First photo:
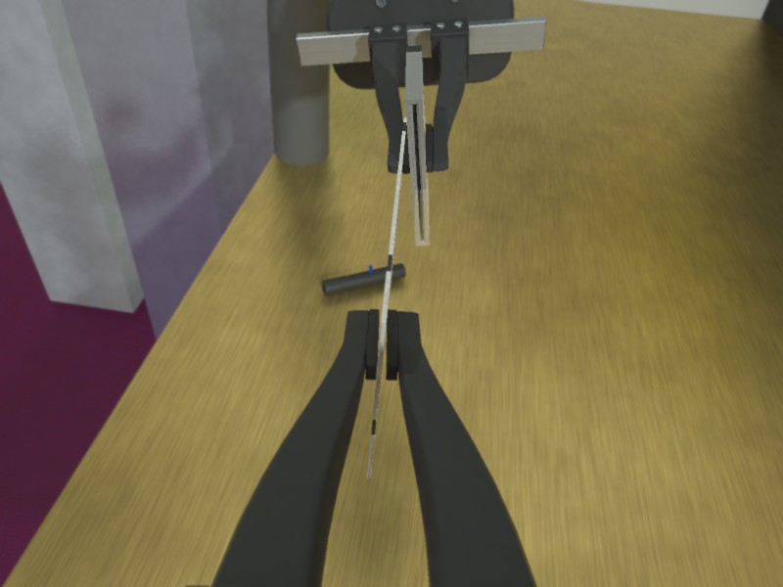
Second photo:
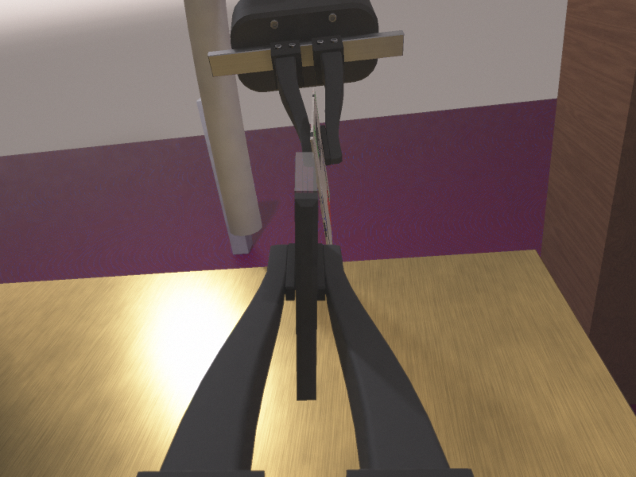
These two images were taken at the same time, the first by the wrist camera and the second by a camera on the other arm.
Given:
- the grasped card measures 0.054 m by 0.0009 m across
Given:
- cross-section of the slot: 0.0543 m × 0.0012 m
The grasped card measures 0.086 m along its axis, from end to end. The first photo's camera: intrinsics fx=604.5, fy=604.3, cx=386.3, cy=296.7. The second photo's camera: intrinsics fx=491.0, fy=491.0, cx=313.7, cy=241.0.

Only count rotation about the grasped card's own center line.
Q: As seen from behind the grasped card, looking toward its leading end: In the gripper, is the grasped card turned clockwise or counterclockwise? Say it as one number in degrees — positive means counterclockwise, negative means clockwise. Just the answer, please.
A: -3
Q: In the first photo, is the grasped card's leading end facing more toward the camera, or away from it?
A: away
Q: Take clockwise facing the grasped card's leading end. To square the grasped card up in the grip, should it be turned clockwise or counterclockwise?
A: clockwise
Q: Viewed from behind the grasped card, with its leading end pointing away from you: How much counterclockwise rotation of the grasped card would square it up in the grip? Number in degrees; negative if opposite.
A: 3
